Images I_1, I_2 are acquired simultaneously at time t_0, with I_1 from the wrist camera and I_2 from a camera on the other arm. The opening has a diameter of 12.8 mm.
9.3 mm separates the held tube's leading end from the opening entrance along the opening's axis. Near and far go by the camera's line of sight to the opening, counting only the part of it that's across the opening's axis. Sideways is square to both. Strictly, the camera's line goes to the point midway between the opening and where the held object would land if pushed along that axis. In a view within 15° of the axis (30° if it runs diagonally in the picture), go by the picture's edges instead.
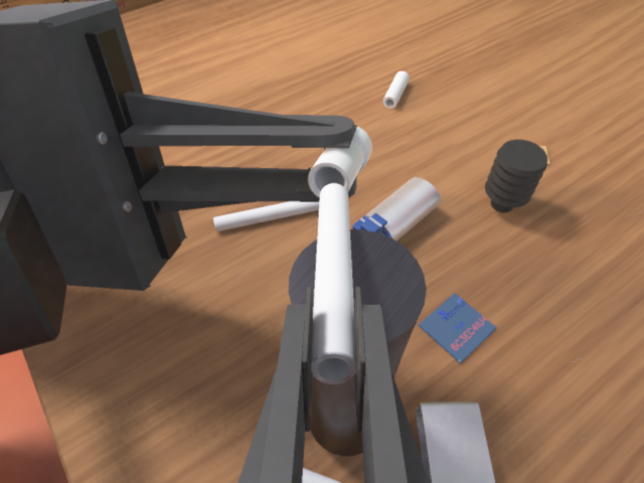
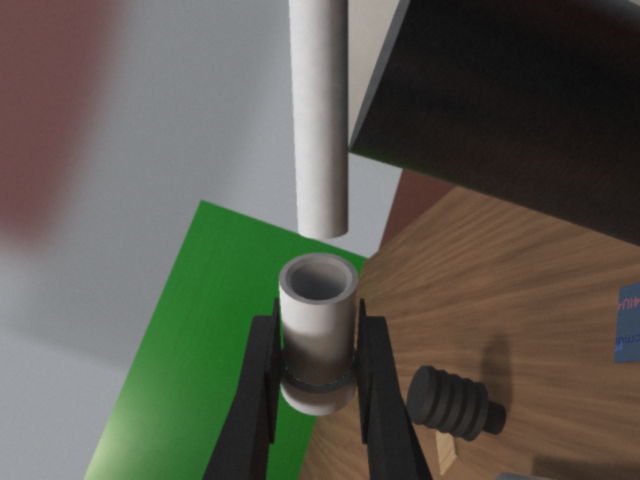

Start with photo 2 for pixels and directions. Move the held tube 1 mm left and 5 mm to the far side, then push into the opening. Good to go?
No. That move goes the wrong way. Swing the held tube's rear end 16° to the near side, pivoting on its tip. Move the held tube 1 mm left and 5 mm to the near side. Then slide it straight in.
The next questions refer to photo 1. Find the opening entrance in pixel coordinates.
(328, 182)
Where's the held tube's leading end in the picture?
(334, 196)
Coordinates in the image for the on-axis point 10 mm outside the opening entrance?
(321, 194)
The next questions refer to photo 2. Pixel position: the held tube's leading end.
(323, 230)
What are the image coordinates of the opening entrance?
(318, 277)
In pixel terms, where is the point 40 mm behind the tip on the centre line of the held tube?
(319, 28)
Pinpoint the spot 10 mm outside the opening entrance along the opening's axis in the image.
(318, 240)
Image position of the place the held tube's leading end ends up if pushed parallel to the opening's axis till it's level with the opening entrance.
(323, 263)
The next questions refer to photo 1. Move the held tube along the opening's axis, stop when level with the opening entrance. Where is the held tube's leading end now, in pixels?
(340, 185)
